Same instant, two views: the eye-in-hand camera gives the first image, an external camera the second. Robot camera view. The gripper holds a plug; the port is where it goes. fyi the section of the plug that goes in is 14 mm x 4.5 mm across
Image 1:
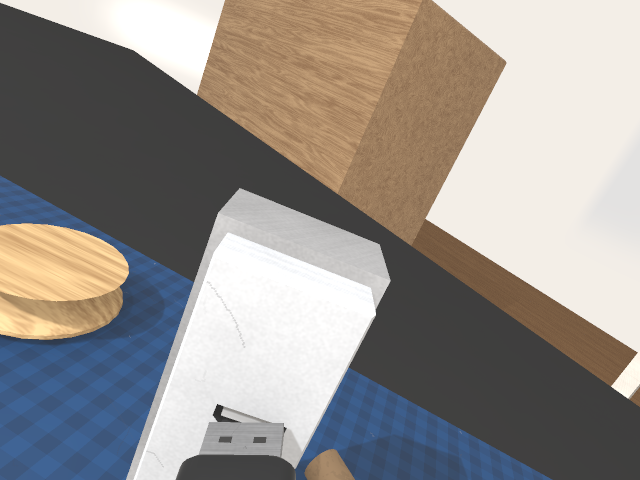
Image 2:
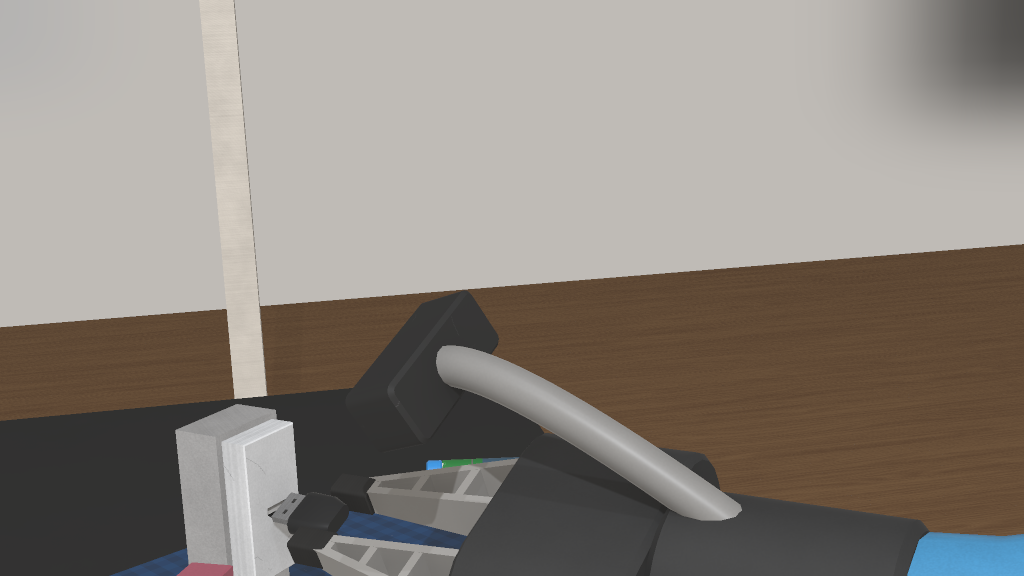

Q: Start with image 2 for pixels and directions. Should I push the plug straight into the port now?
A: No. Tilt the plug's back end 2 degrees towards the camera, pivoting on its tip. Roll it 22 degrees clockwise, as seen from its back end. Then guide it straight in.
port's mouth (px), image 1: (248, 425)
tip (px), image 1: (247, 430)
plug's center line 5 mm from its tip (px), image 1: (242, 452)
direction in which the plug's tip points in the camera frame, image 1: [0.01, -0.38, 0.92]
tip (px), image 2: (282, 508)
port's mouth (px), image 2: (279, 508)
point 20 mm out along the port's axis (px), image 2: (320, 516)
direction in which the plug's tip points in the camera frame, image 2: [-0.88, -0.10, 0.46]
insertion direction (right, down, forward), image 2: [-0.87, -0.07, 0.49]
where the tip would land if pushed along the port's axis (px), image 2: (279, 507)
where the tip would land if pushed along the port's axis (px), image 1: (248, 425)
